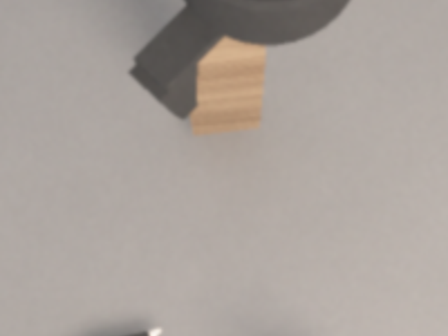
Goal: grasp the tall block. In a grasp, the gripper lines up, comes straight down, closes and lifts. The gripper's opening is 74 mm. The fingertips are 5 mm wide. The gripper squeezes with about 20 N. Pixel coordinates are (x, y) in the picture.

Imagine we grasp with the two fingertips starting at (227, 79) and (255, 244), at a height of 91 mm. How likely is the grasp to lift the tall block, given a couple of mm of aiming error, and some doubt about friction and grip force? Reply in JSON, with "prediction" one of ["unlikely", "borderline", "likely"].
{"prediction": "unlikely"}
